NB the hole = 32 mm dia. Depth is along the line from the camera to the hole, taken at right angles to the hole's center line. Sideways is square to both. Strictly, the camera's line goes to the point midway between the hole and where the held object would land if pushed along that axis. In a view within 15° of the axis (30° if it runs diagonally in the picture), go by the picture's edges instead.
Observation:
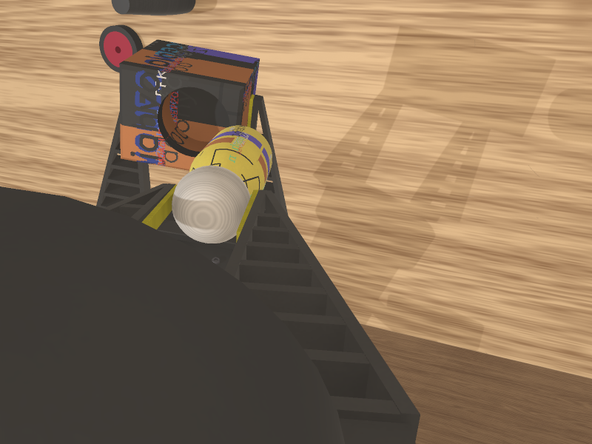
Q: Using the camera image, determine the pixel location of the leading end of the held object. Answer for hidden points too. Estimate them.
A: [240, 157]
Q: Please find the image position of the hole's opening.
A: [193, 123]
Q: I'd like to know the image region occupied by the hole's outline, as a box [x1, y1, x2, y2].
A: [157, 87, 229, 157]
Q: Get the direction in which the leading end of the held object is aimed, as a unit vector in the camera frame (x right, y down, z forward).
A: [0.05, -0.37, 0.93]
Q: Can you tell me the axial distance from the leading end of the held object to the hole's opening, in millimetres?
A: 14.0 mm
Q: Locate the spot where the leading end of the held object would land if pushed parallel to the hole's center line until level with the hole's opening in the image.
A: [245, 144]
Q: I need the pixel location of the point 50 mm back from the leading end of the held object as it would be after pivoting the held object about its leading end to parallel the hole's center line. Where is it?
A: [217, 215]
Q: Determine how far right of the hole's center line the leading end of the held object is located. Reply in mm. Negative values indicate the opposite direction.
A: 24.1
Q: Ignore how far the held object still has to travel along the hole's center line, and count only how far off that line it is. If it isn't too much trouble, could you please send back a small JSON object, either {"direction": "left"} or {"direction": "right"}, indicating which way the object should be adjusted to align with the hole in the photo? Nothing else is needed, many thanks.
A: {"direction": "left"}
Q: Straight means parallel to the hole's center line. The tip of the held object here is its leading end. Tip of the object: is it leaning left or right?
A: Right.
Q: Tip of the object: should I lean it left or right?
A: Left.
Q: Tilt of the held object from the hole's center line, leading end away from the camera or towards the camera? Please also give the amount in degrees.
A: away, 8°
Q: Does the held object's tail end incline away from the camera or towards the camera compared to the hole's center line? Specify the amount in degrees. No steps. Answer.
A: towards, 8°
